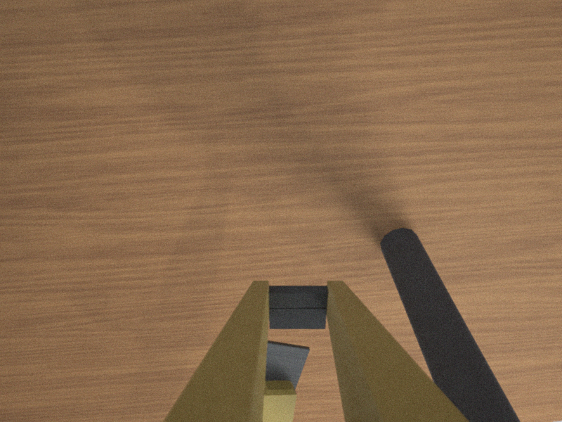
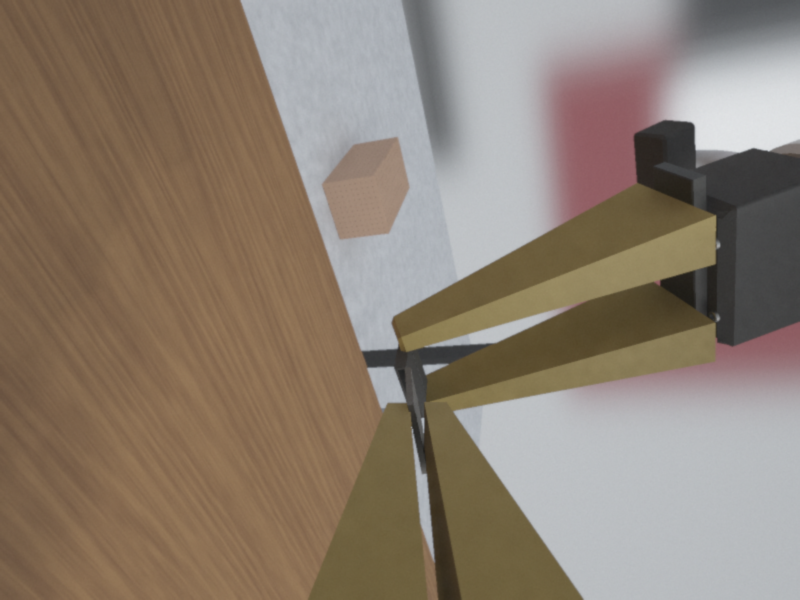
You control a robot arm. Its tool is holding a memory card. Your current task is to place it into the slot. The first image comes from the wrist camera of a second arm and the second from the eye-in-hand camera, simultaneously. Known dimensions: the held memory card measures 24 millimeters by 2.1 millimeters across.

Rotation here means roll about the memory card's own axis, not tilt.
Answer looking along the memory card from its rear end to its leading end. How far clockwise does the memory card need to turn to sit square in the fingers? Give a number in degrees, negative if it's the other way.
11
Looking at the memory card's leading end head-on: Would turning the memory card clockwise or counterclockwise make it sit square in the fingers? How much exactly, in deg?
11° counterclockwise
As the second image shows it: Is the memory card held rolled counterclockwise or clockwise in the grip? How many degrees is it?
11° counterclockwise
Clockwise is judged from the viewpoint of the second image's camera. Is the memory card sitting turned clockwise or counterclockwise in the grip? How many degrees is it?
11° counterclockwise
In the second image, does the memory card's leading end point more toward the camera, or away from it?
Away
